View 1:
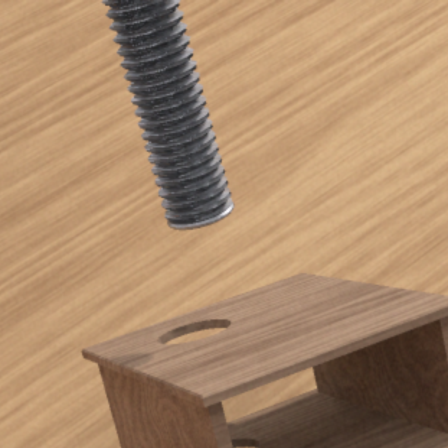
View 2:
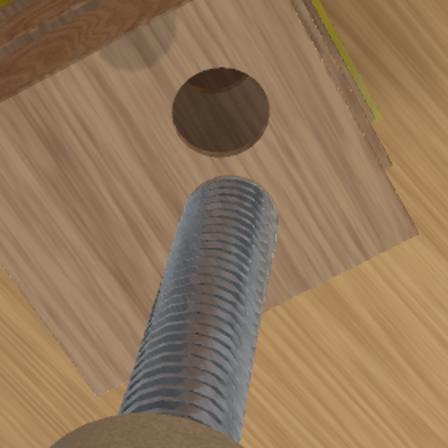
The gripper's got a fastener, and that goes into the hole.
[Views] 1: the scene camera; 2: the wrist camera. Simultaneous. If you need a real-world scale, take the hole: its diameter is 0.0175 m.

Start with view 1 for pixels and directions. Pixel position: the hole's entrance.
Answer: (194, 331)

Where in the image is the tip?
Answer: (201, 216)

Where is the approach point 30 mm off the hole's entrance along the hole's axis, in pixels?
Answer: (161, 203)

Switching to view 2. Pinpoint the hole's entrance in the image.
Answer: (220, 113)

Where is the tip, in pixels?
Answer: (232, 216)

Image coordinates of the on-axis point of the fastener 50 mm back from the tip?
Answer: (189, 386)

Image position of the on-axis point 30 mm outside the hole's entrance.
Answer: (231, 187)

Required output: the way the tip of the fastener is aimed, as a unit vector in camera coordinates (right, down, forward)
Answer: [0.05, -0.40, 0.92]

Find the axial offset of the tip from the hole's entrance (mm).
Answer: 25.0 mm

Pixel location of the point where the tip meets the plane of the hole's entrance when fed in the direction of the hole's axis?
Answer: (223, 152)

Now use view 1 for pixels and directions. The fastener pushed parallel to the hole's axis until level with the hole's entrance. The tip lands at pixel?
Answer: (227, 323)

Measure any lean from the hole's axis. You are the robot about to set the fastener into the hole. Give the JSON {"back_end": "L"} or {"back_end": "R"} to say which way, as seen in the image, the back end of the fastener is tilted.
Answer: {"back_end": "L"}

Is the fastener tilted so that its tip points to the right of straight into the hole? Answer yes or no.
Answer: yes

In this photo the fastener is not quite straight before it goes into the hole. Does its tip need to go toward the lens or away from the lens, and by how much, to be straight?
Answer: Toward the lens, 10°

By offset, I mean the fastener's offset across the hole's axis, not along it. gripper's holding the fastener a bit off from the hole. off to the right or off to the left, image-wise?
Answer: to the right

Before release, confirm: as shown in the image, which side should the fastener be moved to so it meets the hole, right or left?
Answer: Left

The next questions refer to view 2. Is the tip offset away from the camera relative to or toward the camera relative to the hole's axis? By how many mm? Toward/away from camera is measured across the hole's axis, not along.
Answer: Away, 7.8 mm

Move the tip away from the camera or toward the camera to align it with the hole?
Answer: Toward
